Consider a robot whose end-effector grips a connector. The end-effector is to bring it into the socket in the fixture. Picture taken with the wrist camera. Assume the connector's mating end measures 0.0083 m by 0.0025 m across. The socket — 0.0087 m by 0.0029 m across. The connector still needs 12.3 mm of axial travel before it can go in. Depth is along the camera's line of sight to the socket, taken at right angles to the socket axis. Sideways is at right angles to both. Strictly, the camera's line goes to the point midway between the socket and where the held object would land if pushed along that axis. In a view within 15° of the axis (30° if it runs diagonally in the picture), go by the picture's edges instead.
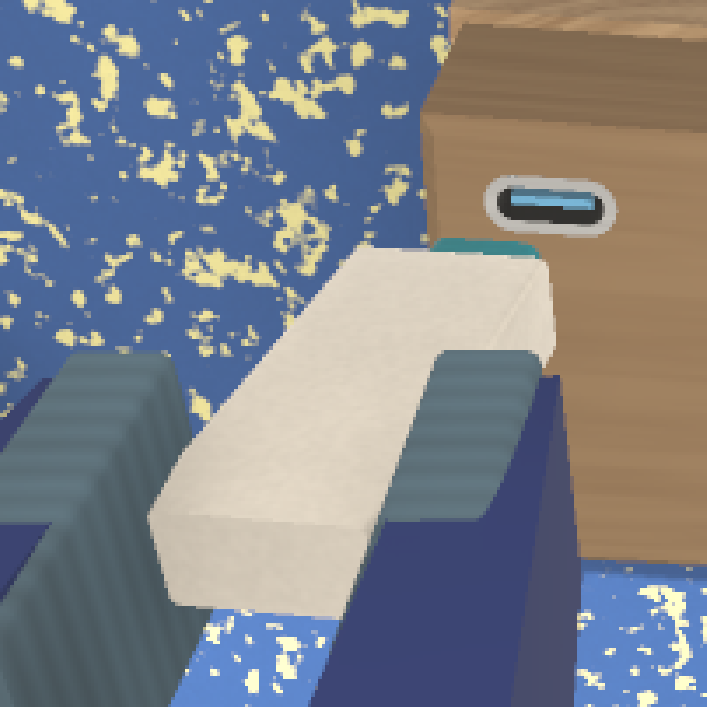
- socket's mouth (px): (550, 206)
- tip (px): (488, 254)
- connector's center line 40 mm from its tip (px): (274, 555)
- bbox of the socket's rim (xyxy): [497, 187, 604, 225]
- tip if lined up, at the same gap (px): (530, 274)
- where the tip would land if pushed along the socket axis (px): (511, 187)
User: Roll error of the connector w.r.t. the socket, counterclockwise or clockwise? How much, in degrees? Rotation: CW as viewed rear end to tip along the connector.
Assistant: counterclockwise, 4°
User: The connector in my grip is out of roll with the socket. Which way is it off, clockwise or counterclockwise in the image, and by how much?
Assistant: Counterclockwise, by 4°.
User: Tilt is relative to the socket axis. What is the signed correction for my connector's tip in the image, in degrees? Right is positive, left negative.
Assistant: -8°
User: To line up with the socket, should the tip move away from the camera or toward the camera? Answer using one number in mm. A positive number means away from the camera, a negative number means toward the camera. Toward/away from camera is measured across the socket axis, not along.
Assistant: 0
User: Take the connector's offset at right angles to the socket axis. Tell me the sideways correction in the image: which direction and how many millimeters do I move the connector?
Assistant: Right, 3 mm
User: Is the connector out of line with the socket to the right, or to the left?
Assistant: left
